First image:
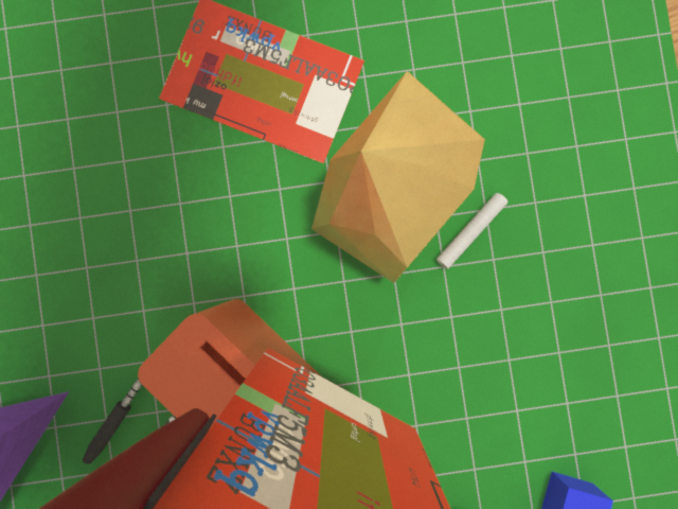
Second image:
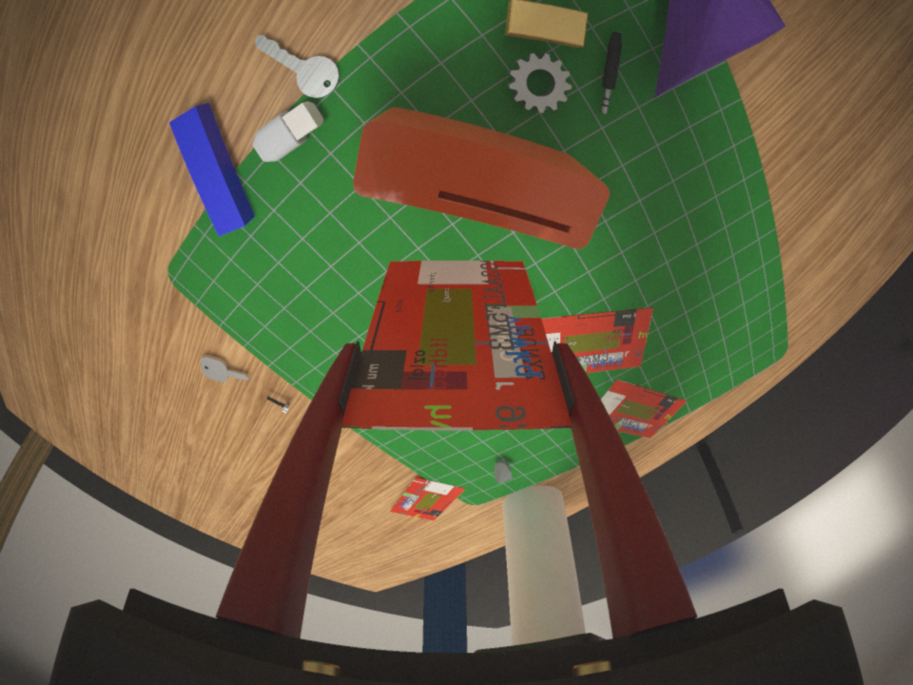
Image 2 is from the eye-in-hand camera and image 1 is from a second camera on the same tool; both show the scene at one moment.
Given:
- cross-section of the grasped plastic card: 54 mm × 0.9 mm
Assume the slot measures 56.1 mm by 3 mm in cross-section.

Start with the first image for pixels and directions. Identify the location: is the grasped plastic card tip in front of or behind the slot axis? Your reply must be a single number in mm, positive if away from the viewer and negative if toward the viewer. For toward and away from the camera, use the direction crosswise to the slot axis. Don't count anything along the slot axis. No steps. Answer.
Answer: -13.3
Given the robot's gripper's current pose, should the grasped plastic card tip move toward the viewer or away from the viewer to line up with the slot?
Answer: away
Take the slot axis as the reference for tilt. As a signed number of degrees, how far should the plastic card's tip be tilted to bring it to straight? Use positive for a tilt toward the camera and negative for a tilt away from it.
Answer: -2°
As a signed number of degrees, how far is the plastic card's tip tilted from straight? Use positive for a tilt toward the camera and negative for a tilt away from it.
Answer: +2°
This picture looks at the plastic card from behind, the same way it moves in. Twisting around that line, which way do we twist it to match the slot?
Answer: Clockwise.
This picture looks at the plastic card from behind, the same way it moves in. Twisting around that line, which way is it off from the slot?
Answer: Counterclockwise.
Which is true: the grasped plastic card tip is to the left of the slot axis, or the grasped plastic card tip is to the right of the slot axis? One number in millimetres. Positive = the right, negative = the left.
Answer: 24.1
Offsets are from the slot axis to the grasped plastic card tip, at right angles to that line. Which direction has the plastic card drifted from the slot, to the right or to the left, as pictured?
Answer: It has drifted to the right.
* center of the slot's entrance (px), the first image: (262, 401)
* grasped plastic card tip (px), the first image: (340, 389)
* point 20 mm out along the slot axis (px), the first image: (249, 426)
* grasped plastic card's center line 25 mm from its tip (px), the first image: (341, 423)
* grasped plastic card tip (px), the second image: (456, 261)
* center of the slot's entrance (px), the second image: (506, 211)
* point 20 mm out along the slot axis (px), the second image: (513, 231)
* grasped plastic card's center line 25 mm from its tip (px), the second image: (456, 292)
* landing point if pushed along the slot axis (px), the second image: (456, 253)
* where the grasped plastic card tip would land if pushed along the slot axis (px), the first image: (340, 381)
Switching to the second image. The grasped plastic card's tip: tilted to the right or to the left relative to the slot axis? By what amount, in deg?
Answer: 0°
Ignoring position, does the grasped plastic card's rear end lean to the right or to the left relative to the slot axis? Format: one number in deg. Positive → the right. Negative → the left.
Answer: 0
